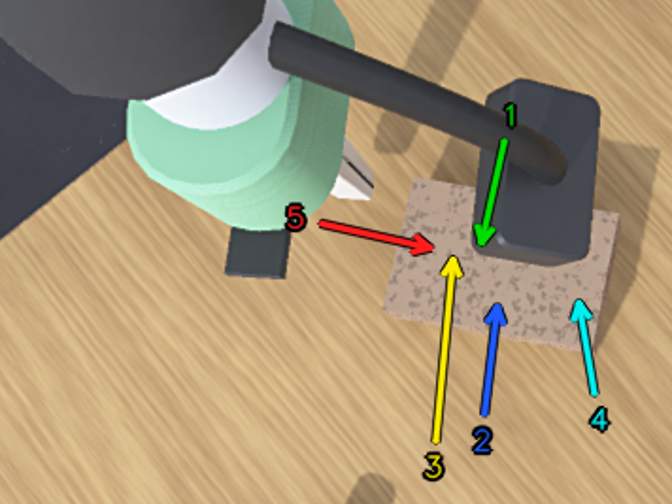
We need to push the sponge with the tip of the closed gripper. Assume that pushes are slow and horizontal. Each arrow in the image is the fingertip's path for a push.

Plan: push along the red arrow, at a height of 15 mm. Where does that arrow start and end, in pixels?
From (321, 223) to (429, 247)

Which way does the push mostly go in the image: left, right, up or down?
right

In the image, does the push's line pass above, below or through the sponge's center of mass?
Through it

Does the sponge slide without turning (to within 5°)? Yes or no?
Yes
